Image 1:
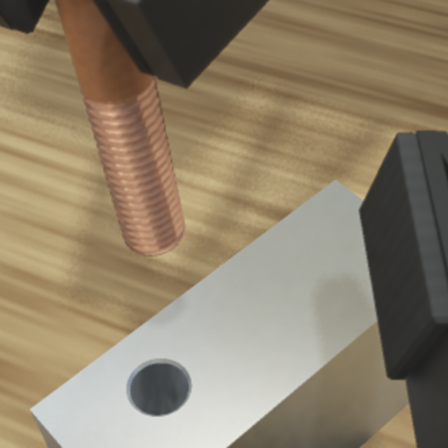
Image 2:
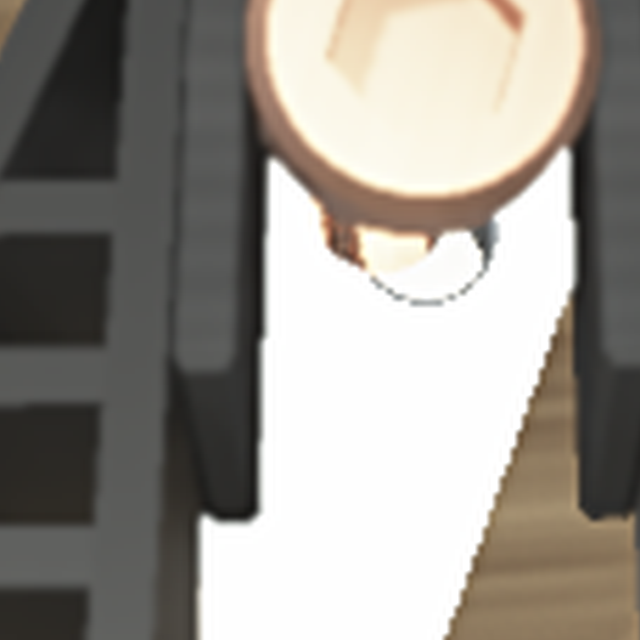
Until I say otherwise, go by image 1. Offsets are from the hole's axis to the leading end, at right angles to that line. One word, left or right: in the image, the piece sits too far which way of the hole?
right

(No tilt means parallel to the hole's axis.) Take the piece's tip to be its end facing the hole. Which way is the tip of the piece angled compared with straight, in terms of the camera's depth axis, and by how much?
Toward the camera, 1.8°

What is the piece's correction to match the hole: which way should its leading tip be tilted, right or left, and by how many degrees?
Left, 2.2 degrees

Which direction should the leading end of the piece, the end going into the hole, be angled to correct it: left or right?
left
